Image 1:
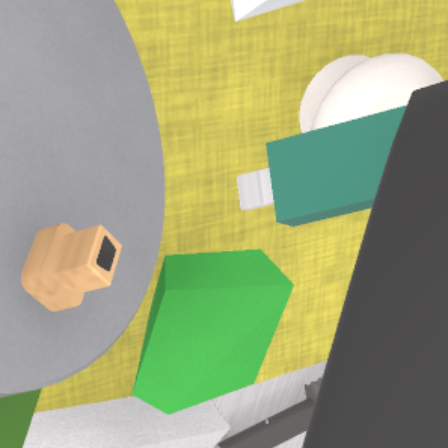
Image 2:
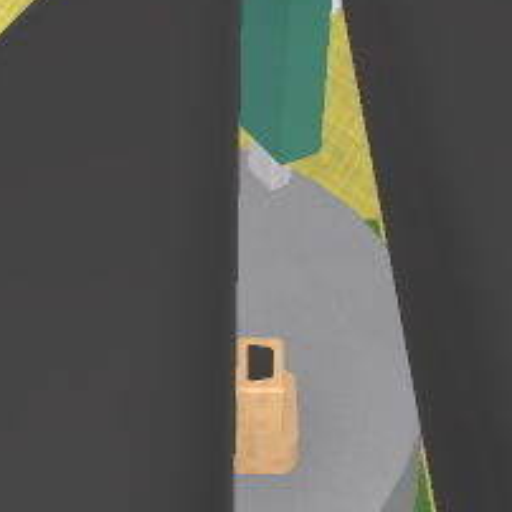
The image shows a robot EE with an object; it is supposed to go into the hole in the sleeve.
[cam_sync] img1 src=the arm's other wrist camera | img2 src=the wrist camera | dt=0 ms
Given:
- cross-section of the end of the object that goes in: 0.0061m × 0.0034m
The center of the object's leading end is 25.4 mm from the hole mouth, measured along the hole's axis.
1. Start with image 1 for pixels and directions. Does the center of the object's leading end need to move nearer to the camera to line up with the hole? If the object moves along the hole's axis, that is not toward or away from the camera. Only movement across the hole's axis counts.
Yes
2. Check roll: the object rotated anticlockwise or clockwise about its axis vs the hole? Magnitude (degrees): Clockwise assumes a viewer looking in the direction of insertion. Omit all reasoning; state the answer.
Anticlockwise, 31 deg
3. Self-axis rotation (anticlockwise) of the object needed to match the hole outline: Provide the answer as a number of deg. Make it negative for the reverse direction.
-31
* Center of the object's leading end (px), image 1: [243, 194]
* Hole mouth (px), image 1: [106, 254]
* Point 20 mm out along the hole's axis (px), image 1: [206, 228]
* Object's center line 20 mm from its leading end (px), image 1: [352, 167]
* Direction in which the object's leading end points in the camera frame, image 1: [-0.93, 0.22, 0.29]
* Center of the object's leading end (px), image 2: [269, 175]
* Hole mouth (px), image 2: [260, 362]
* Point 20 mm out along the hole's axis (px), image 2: [263, 241]
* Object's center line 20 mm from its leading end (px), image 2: [277, 42]
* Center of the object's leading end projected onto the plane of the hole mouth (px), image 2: [265, 326]
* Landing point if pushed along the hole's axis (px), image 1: [118, 228]
